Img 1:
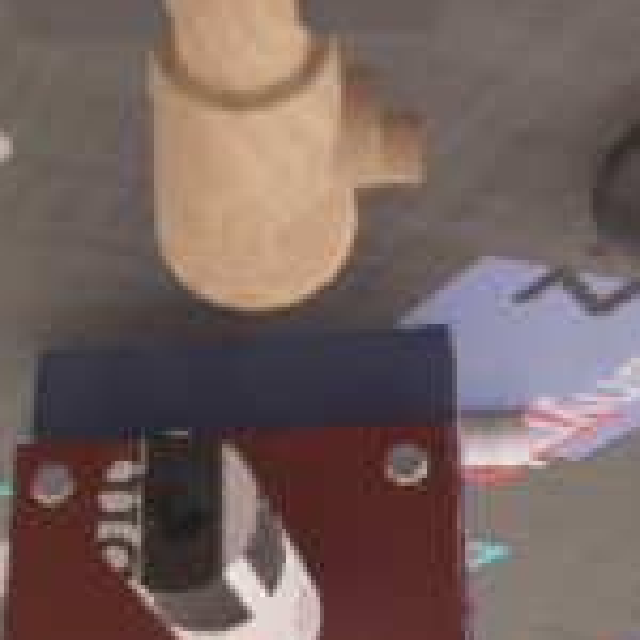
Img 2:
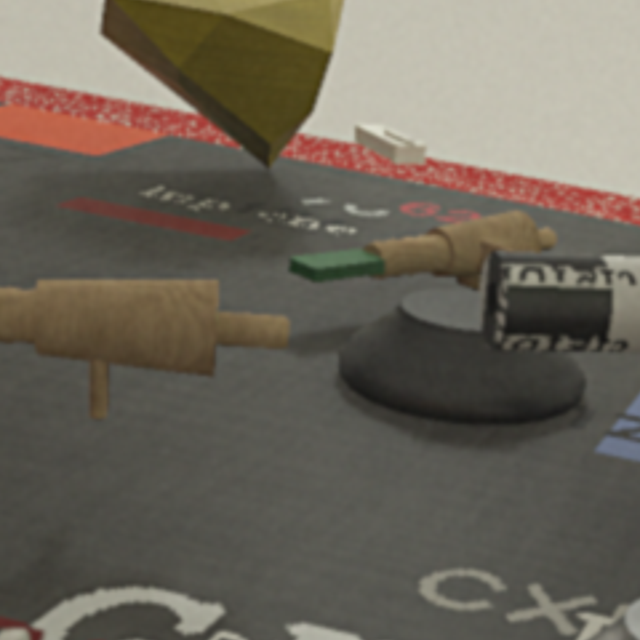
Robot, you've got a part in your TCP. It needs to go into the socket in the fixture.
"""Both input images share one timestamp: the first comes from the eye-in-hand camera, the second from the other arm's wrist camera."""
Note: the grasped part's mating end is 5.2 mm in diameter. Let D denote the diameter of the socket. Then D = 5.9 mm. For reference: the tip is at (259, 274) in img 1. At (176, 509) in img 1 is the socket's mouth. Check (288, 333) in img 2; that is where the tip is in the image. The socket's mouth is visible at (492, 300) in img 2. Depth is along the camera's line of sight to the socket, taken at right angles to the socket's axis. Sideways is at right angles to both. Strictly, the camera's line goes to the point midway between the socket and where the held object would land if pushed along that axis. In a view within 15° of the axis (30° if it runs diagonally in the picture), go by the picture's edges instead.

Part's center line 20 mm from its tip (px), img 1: (251, 157)
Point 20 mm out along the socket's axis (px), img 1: (126, 441)
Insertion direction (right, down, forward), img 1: [0.17, 0.50, 0.85]
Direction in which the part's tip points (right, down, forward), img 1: [0.03, 0.51, 0.86]
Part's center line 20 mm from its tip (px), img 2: (153, 324)
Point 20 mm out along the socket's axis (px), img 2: (362, 296)
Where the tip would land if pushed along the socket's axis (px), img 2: (466, 337)
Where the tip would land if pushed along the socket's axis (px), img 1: (309, 395)
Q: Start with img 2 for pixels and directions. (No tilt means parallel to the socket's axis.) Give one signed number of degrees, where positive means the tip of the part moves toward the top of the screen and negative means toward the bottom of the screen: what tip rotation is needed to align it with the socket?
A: 2.2
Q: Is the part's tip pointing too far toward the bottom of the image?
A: Yes
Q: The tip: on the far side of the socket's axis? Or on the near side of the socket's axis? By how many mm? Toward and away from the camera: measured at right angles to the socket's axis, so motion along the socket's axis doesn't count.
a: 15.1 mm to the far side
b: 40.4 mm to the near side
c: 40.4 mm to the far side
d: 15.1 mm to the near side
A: a
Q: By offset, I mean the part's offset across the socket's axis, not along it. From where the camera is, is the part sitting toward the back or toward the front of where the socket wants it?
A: back
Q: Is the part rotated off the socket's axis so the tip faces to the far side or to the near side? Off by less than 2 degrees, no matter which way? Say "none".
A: Near side
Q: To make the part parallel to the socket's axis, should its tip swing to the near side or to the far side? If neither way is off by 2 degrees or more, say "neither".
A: Far side
